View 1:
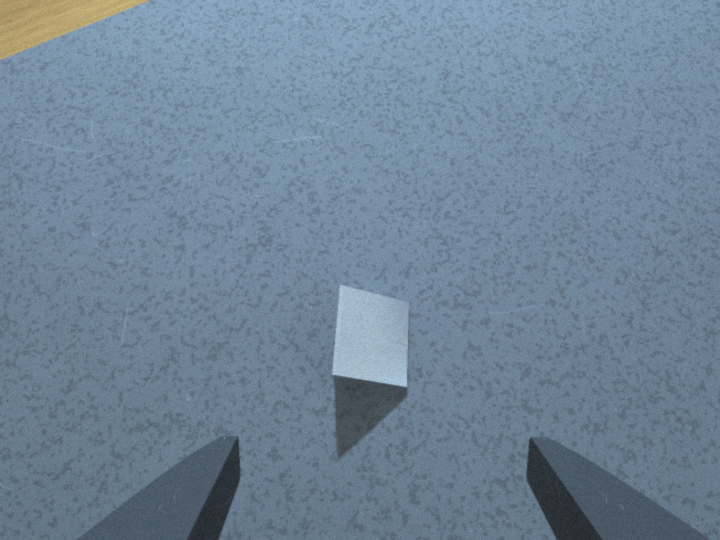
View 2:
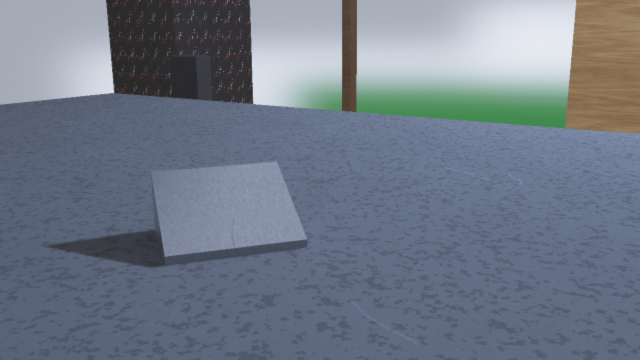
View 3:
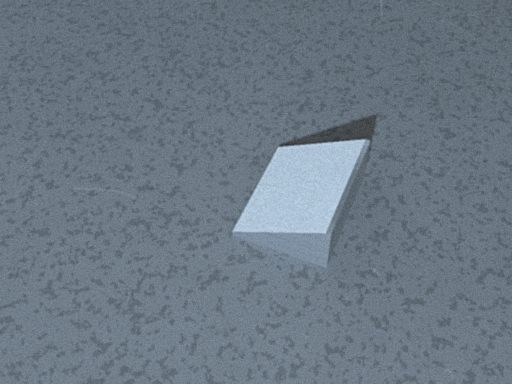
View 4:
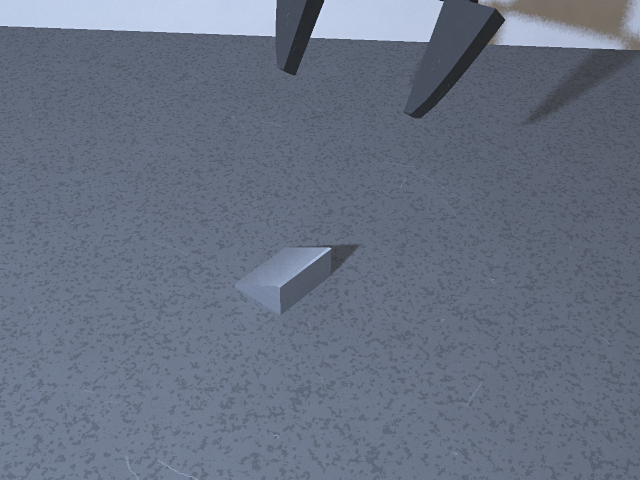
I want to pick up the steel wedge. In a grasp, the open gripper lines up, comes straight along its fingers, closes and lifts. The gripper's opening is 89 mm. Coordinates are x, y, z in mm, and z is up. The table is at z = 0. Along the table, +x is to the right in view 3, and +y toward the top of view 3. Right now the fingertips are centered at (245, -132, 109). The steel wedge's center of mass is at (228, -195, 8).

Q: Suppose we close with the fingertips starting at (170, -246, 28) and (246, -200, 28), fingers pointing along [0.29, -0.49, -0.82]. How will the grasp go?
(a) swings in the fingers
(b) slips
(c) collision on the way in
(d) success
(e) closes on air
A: e
